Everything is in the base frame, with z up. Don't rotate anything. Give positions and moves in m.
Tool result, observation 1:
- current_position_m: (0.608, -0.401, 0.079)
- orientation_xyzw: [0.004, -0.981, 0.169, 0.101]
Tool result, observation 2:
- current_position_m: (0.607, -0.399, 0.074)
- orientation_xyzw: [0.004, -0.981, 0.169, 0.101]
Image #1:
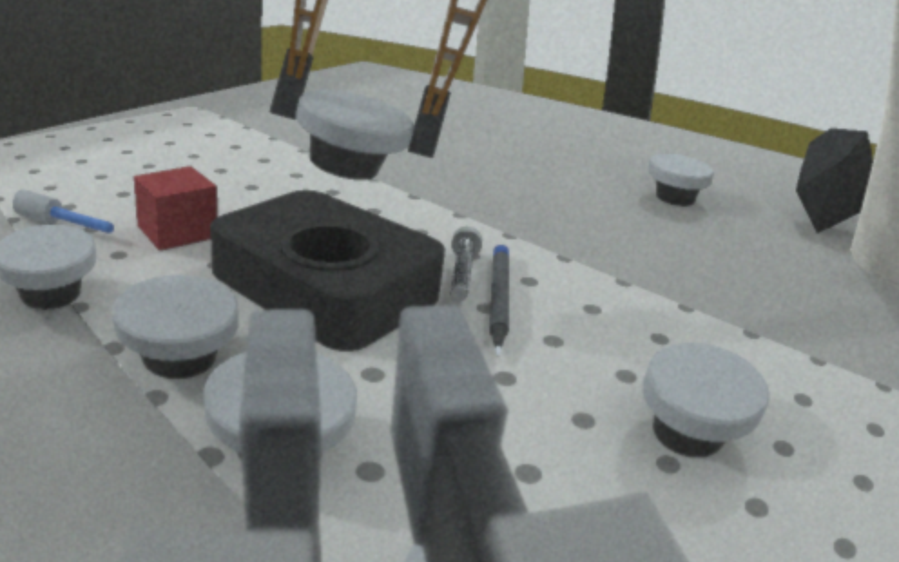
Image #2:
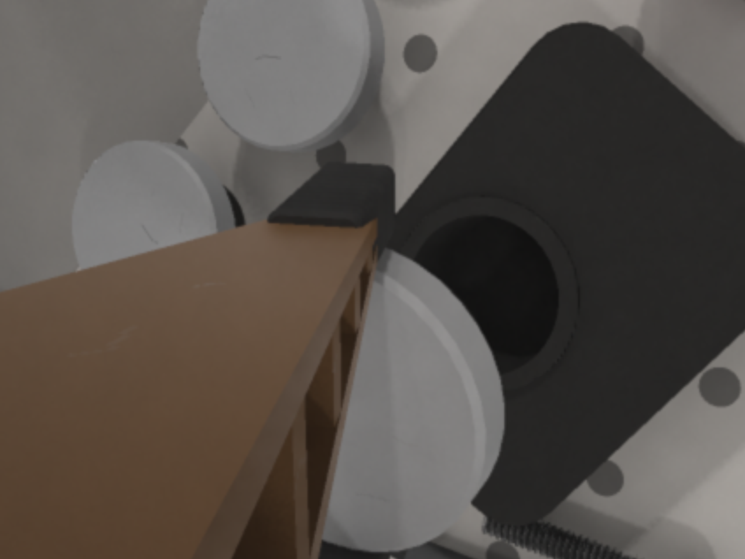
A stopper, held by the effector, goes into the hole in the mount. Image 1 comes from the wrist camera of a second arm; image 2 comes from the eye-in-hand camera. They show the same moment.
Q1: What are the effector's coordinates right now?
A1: (0.607, -0.399, 0.074)
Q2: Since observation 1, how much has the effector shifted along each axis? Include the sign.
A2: (-0.001, 0.002, -0.005)
